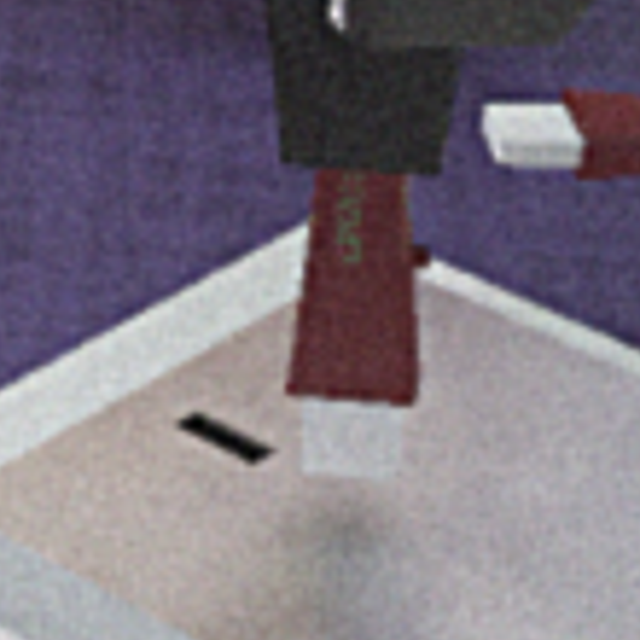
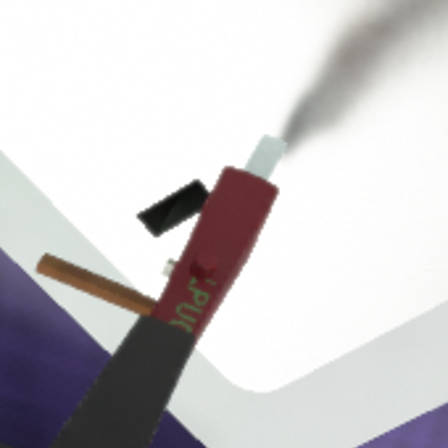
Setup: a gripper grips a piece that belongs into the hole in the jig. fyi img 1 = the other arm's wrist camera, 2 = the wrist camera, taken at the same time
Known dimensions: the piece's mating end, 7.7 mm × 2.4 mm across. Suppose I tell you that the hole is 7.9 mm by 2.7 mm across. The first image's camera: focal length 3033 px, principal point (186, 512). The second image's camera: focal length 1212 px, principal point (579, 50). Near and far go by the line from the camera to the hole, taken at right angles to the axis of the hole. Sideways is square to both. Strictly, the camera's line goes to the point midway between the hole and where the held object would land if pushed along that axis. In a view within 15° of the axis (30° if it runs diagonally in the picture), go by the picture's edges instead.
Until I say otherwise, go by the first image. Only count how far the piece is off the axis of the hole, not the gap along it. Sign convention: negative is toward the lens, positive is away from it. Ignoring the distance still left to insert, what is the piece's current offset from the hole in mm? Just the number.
-7.0

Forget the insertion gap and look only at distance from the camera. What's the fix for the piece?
Move it away from the camera.

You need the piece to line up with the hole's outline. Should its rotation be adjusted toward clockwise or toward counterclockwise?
It should be adjusted toward clockwise.

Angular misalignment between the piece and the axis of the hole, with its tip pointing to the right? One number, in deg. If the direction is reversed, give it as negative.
4

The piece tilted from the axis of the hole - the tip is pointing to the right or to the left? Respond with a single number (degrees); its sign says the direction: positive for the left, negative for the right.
-4
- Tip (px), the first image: (350, 468)
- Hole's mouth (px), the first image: (225, 437)
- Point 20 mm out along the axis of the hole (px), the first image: (244, 225)
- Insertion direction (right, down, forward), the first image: [-0.07, 0.83, 0.56]
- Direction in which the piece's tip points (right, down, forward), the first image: [0.00, 0.84, 0.54]
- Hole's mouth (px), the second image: (176, 208)
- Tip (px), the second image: (263, 165)
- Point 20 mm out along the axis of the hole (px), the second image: (96, 341)
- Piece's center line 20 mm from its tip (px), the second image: (184, 309)
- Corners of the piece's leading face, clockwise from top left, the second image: (264, 130), (288, 141), (262, 199), (238, 189)
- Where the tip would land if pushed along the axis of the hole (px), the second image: (271, 150)
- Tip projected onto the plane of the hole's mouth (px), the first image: (346, 497)
